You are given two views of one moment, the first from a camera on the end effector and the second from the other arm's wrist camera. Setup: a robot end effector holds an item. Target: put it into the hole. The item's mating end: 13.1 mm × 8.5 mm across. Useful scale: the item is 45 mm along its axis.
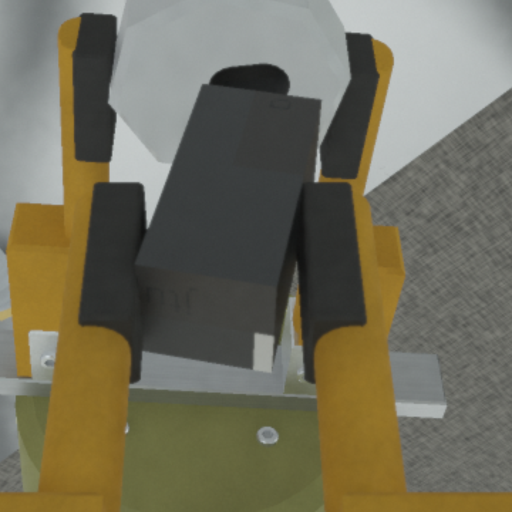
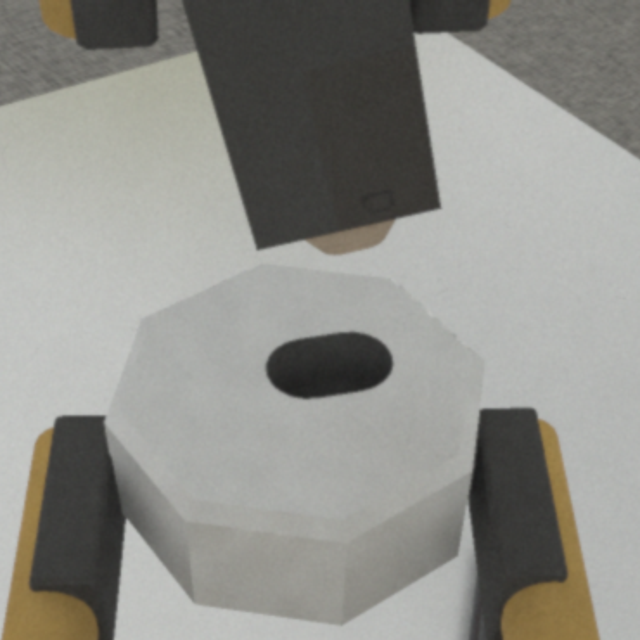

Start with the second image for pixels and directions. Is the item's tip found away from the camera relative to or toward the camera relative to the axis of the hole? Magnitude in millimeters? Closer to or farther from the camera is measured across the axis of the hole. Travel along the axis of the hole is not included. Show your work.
The second image: leading end at (352, 237), hole at (329, 364)
The first image: leading end at (268, 106), hole at (249, 86)
Let g be the gap along the axis, d the offset away from the second image's camera, and s the offset to the right in the second image
s ≈ 1.9 mm
In the second image it looks 12.9 mm out along the axis: 0.71 g + 0.71 d - 0.01 s = 12.9
In the first image it looks 3.1 mm out along the axis: 0.63 g - 0.77 d + 0.14 s = 3.1
Solving: g = 12.0 mm, d = 6.2 mm
Answer: Away, 6.2 mm
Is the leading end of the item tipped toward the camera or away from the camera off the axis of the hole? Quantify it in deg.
Toward, 1°
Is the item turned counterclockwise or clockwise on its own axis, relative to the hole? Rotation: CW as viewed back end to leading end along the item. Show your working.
Across its leading end, its midline runs from (317, 245) to (387, 229)
Matched to the hole, that would run from (318, 247) to (386, 226)
So it's rolled about 7° clockwise
Answer: Clockwise
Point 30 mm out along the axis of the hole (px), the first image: (252, 215)
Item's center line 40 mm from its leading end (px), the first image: (213, 292)
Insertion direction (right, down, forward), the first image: [0.00, -0.75, 0.66]
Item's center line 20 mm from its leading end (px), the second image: (312, 62)
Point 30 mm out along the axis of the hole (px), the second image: (336, 122)
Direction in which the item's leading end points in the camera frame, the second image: [0.20, 0.62, 0.76]
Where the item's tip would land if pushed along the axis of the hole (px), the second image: (348, 324)
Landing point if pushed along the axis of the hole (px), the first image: (266, 58)
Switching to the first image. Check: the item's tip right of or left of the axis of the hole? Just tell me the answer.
Right
